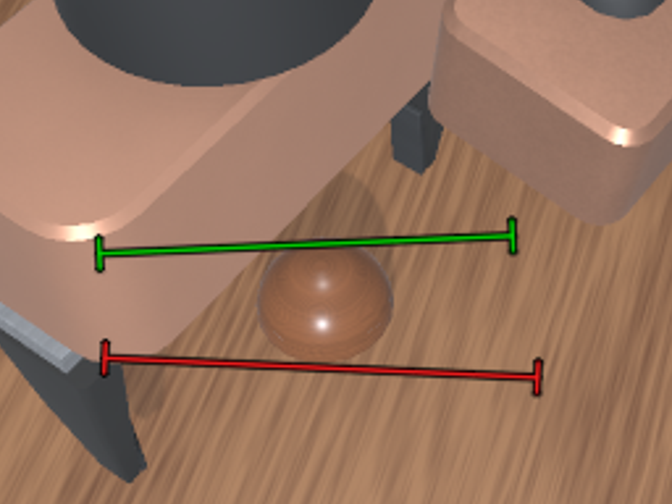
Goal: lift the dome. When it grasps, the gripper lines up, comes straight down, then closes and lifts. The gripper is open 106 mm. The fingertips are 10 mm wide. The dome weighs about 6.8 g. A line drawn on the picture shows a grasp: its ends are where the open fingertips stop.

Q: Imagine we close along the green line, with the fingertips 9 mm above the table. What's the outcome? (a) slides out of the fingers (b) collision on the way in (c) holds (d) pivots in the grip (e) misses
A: a
